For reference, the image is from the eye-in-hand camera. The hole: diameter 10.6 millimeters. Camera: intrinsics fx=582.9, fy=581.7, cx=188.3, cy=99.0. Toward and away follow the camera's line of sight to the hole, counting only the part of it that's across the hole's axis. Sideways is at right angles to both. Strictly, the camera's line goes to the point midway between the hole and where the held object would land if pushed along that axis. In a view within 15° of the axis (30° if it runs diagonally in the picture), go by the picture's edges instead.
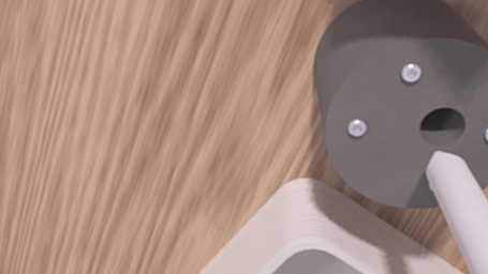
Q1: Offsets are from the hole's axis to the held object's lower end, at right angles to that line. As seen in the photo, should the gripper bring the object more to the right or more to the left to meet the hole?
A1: It should bring it more to the right.
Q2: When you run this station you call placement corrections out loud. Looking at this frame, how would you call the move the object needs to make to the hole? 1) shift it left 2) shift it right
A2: 2
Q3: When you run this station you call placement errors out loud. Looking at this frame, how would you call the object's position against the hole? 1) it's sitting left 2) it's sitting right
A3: 1
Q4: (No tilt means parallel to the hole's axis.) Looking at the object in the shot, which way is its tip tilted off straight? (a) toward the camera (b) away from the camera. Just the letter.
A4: b
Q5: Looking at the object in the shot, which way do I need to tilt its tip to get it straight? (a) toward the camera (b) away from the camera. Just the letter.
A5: a
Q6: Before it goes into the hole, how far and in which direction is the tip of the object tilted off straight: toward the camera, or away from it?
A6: 4° away from the camera
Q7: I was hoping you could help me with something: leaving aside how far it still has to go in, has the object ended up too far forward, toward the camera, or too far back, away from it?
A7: back
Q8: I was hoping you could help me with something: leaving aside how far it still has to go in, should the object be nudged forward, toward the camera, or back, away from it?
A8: forward
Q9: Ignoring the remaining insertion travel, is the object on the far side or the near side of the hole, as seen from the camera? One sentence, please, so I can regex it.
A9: It is on the far side.
